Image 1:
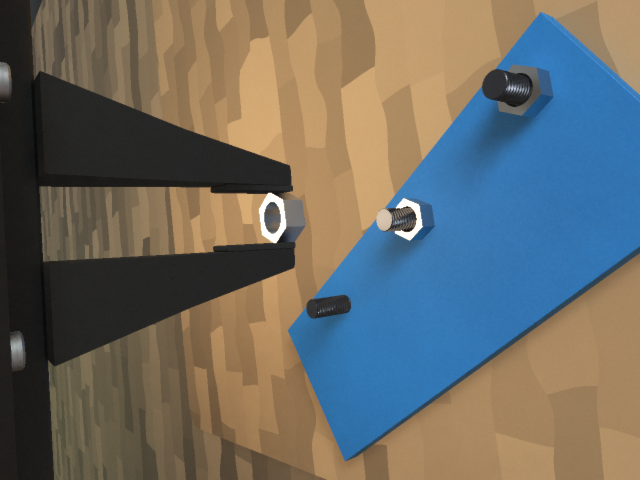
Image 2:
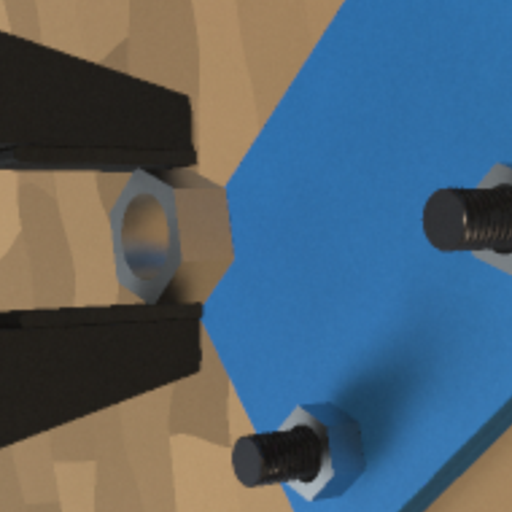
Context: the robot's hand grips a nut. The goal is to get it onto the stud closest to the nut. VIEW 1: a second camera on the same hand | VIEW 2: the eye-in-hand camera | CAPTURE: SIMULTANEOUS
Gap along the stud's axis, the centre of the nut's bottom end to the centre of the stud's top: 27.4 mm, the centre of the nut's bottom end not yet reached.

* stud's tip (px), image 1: (383, 219)
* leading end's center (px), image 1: (292, 217)
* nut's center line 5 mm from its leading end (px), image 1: (272, 217)
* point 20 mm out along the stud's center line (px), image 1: (320, 221)
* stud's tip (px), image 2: (442, 219)
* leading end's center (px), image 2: (198, 235)
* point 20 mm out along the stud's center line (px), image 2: (270, 221)
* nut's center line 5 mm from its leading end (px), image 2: (145, 236)
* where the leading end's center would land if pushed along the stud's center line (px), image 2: (444, 231)
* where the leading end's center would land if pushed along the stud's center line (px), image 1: (383, 215)
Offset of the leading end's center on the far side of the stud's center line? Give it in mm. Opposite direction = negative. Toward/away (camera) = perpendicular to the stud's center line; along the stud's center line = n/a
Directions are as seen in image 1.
0.2
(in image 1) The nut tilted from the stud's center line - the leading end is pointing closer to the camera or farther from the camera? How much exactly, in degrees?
0°
